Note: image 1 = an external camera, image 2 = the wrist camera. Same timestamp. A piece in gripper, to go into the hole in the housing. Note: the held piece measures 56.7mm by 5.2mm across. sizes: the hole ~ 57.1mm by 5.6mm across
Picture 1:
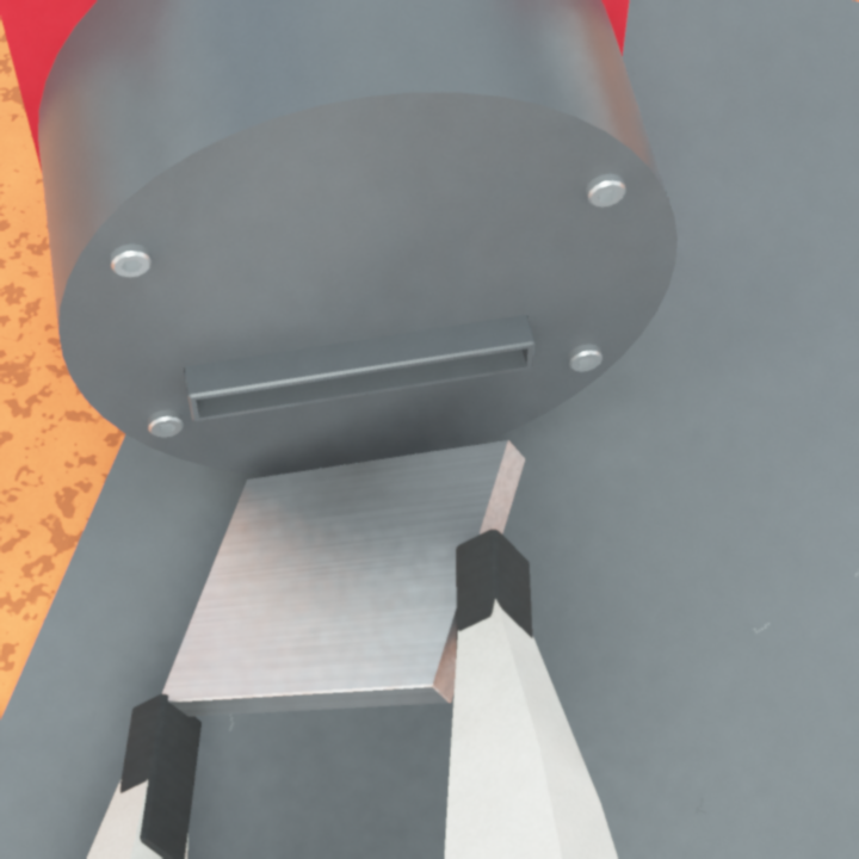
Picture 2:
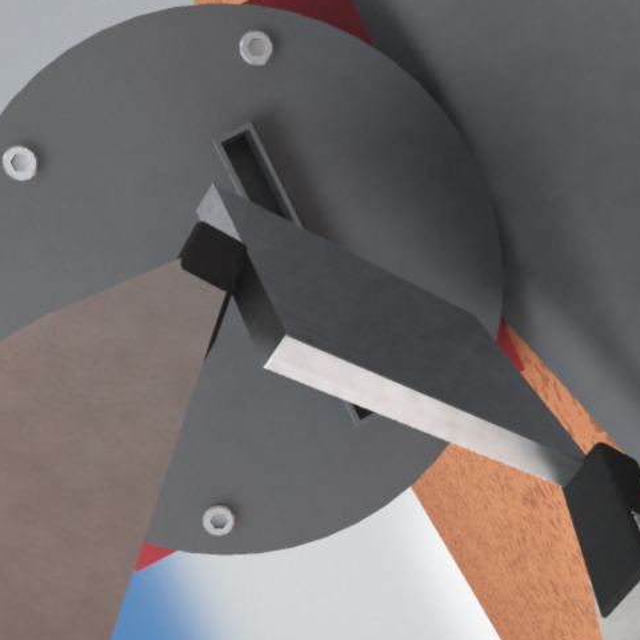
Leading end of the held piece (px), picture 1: (380, 468)
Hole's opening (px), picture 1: (364, 383)
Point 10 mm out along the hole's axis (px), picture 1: (374, 431)
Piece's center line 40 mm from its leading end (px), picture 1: (307, 673)
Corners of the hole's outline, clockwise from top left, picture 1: (196, 399), (528, 348), (526, 366), (199, 418)
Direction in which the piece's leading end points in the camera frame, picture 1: [0.27, -0.80, 0.54]
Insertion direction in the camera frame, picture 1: [-0.19, -0.83, 0.53]
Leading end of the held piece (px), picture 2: (347, 266)
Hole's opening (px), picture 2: (306, 279)
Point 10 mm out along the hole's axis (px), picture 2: (312, 283)
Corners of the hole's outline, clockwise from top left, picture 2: (220, 142), (248, 128), (386, 406), (360, 420)
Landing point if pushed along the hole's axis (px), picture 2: (336, 262)
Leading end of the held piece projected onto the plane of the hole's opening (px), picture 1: (366, 403)
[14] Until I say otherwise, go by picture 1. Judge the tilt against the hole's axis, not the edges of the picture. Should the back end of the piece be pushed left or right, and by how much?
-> Right, 26°
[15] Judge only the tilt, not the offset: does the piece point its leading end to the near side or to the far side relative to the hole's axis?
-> Far side
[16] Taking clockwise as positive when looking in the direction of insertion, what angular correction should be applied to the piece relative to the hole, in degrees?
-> 35°
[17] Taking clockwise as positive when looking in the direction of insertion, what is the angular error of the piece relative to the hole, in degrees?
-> -35°
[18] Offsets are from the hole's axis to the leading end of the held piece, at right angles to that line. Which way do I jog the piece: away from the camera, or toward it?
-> toward
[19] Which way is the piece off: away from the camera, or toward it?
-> away
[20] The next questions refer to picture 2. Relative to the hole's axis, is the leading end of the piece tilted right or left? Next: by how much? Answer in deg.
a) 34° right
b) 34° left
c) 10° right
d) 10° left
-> d
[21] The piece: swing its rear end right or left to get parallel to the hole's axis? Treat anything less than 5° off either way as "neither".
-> Left
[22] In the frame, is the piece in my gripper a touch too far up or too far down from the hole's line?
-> up
